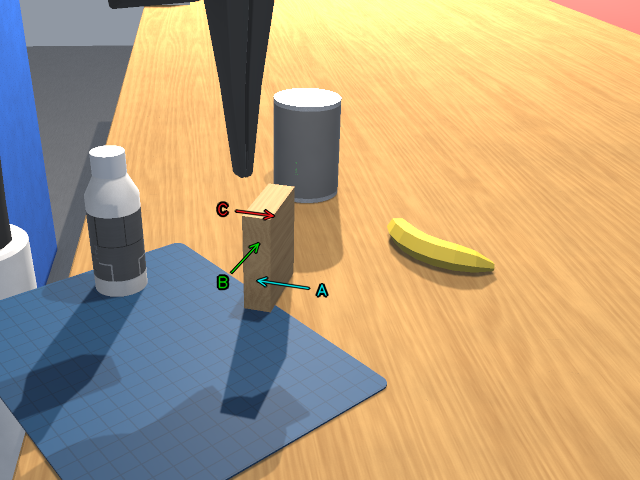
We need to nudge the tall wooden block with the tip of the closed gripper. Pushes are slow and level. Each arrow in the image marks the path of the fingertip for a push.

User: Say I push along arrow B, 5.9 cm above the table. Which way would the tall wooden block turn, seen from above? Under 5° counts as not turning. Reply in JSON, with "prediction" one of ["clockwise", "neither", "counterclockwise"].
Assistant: {"prediction": "neither"}
